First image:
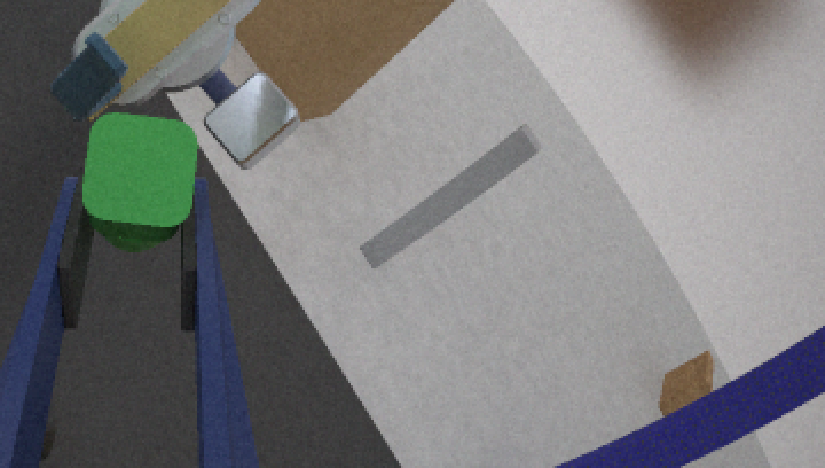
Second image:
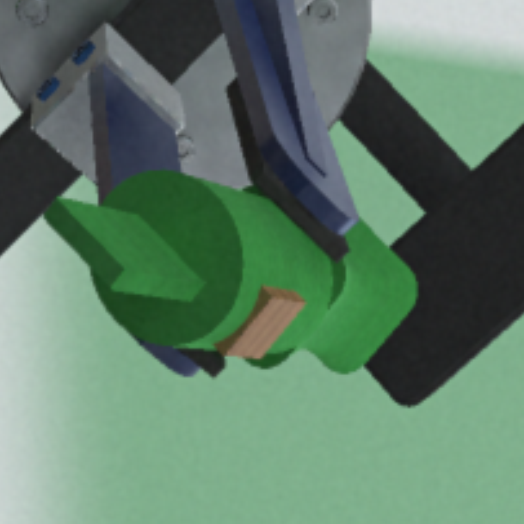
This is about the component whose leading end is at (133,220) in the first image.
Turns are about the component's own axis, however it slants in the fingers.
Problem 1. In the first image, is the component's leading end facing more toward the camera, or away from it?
Away
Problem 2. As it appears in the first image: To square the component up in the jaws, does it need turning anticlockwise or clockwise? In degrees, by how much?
Anticlockwise, 6 deg
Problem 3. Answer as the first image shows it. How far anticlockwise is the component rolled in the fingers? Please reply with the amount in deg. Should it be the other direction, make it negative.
-6
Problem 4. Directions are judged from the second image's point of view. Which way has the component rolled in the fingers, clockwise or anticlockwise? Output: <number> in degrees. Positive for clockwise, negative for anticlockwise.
-6
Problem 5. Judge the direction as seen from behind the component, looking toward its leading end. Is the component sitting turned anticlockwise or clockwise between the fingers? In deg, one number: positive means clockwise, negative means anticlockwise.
+6
